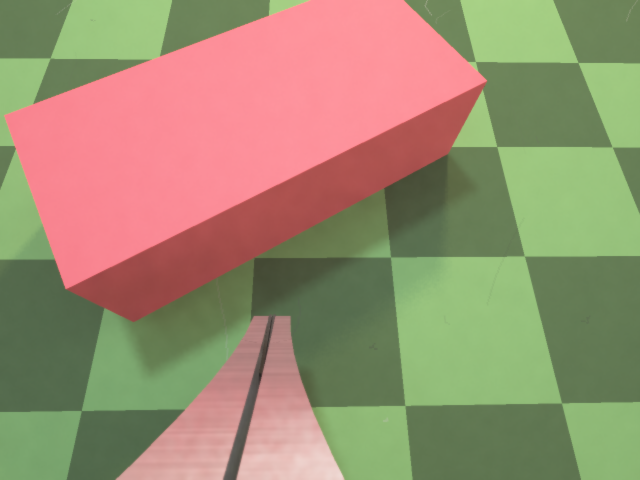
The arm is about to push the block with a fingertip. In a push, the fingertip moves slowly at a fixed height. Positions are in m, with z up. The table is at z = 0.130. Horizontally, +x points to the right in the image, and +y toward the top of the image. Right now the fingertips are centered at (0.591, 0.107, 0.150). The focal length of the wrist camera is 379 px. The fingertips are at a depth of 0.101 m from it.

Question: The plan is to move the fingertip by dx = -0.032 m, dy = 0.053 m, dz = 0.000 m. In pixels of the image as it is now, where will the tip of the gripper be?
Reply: (183, 167)

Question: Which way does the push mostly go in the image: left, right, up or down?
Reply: up

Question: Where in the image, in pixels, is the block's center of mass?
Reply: (263, 137)

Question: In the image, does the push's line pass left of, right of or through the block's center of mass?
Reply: Left of it

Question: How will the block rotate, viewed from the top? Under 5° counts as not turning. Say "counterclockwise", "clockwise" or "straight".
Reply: clockwise
